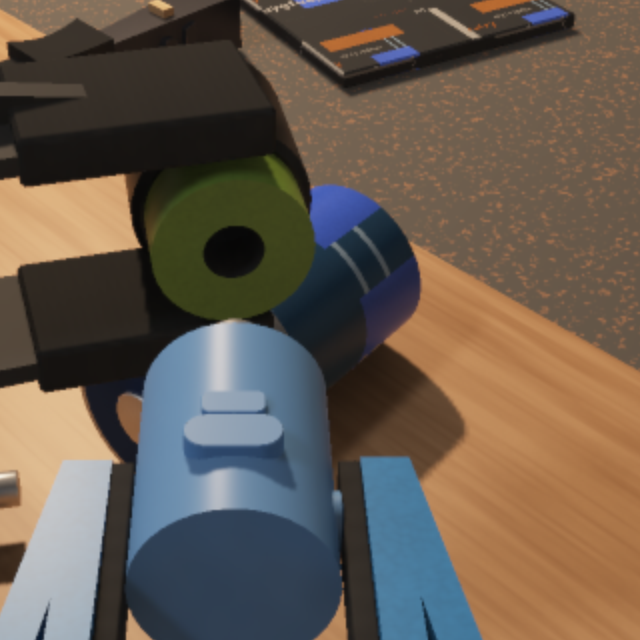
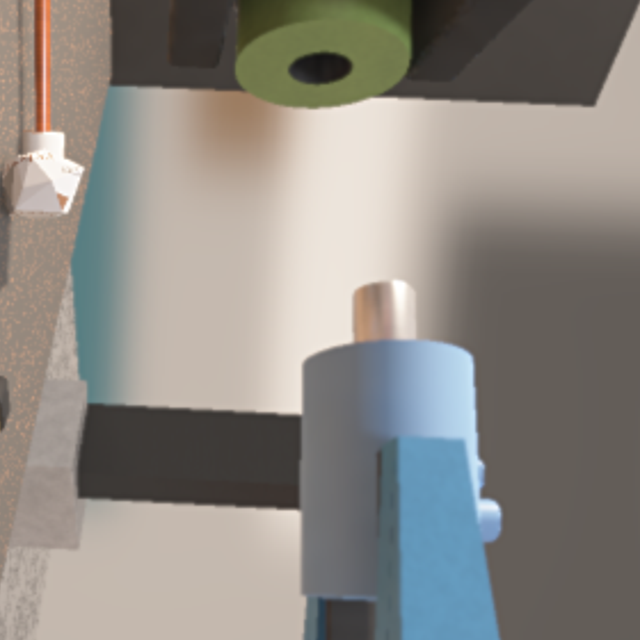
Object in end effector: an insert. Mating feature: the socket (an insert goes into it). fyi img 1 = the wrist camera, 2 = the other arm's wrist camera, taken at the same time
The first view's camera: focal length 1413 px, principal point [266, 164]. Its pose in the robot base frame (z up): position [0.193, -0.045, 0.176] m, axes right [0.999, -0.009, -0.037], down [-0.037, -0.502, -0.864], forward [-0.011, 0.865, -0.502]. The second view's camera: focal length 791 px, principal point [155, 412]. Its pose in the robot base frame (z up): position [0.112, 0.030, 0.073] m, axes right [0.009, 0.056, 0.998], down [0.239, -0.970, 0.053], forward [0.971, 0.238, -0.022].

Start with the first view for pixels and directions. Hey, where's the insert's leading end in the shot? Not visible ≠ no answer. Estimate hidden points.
[235, 344]
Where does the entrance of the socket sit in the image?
[234, 252]
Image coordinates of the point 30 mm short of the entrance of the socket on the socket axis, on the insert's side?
[279, 421]
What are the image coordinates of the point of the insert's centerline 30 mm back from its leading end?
[234, 579]
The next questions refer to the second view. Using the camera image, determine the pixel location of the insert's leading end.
[382, 292]
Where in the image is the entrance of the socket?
[320, 68]
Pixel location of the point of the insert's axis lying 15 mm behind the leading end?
[386, 433]
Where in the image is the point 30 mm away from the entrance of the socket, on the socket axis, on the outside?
[311, 335]
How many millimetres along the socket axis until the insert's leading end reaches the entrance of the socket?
25.8 mm
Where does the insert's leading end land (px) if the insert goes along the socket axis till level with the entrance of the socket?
[388, 55]
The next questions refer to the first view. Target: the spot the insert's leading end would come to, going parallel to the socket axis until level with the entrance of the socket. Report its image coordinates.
[201, 205]
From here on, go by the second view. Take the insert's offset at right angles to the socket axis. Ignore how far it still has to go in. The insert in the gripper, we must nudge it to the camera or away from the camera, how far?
Away from the camera, 1.9 mm.
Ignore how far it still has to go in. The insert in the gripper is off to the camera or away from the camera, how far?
To the camera, 1.9 mm.
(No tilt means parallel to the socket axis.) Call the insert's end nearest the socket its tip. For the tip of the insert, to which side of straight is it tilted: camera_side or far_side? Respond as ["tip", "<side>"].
["tip", "far_side"]
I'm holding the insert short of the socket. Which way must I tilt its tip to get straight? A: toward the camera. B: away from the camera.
A
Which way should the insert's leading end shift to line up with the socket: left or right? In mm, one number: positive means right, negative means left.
-7.2
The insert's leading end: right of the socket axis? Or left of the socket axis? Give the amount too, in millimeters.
right, 7.2 mm
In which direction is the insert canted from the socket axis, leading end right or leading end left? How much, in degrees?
left, 2 deg
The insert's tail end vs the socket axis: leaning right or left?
right
